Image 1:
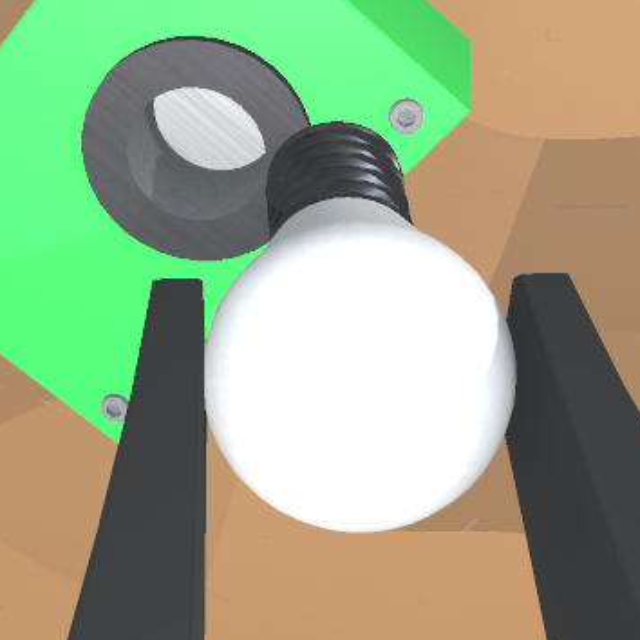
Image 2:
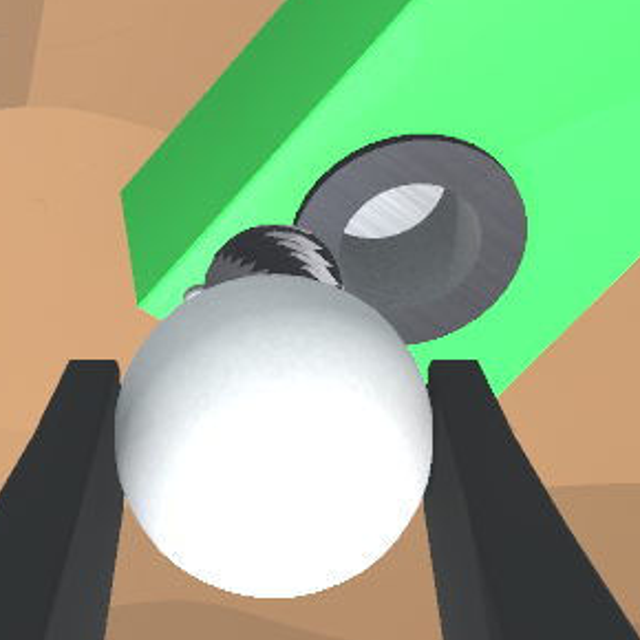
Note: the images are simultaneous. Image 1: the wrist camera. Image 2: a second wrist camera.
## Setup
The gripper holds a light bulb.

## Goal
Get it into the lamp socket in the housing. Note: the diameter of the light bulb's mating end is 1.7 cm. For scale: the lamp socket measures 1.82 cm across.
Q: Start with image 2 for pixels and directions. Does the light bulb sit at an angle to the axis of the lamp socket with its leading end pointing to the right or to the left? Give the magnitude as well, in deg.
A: 5.4° right
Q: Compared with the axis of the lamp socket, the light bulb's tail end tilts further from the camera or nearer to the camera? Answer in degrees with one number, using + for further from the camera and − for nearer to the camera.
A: -12.3
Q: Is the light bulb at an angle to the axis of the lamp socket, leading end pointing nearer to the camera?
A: No
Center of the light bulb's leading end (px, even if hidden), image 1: (333, 177)
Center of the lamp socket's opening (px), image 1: (195, 155)
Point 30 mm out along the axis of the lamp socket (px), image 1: (146, 260)
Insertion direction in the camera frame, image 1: [0.17, -0.50, 0.85]
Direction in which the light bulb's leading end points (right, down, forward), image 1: [0.00, -0.65, 0.76]
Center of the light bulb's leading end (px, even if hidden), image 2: (273, 285)
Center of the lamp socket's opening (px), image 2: (410, 247)
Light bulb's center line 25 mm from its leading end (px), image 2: (273, 380)
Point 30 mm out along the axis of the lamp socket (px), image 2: (474, 392)
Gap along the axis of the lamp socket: 0.55 cm
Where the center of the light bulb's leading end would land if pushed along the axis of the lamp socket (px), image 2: (266, 261)
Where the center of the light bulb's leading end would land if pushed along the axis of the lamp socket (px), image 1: (337, 160)
